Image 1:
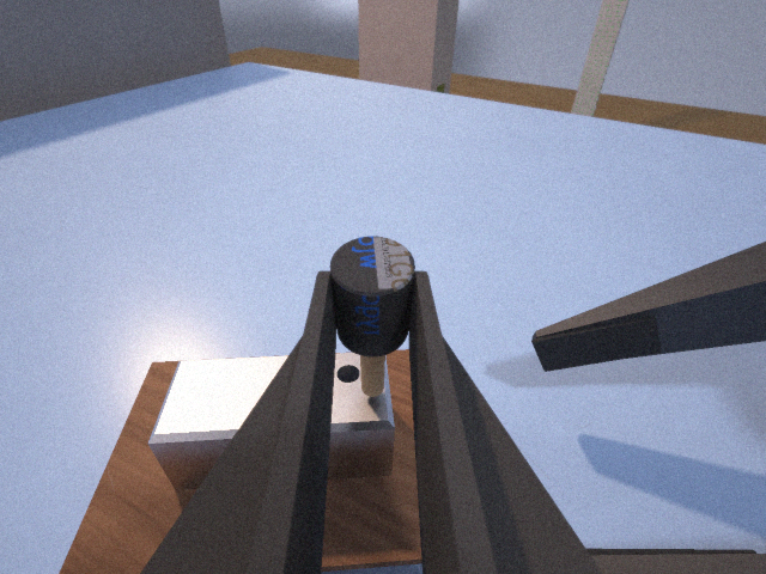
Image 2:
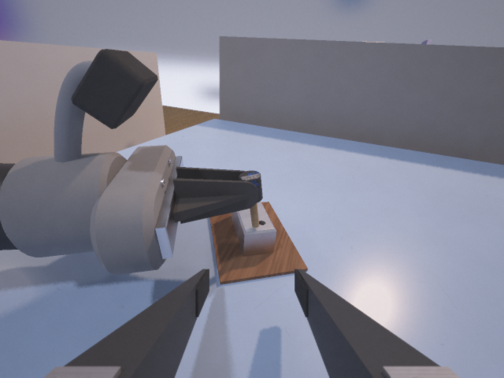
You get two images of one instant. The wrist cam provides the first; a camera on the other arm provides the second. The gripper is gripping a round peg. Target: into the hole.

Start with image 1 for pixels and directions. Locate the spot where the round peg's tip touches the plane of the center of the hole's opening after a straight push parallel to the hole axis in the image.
(372, 393)
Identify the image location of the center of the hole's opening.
(348, 373)
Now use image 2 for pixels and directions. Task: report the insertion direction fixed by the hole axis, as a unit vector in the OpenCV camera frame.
[-0.06, 0.88, 0.47]
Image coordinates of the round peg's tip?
(255, 225)
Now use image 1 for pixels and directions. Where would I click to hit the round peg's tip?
(372, 386)
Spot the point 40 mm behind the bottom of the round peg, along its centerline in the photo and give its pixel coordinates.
(372, 290)
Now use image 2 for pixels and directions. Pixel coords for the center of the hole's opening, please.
(261, 222)
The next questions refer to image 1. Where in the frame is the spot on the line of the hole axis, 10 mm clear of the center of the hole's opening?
(347, 350)
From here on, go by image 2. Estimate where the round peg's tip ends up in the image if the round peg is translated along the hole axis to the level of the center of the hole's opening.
(255, 228)
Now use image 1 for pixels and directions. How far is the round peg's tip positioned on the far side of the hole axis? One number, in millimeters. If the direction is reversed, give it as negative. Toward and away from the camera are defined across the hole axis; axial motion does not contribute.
-7.4
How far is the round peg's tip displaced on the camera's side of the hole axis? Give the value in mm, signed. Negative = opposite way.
7.4
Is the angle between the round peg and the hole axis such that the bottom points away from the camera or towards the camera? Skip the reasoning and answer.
away
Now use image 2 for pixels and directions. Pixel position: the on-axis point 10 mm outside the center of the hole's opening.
(262, 213)
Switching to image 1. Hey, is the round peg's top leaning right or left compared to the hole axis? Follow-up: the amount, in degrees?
left, 1°
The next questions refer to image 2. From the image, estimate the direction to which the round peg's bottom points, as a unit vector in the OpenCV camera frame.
[0.10, 0.86, 0.49]
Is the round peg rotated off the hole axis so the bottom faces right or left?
right
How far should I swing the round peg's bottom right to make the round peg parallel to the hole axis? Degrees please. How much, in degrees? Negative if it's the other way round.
-9
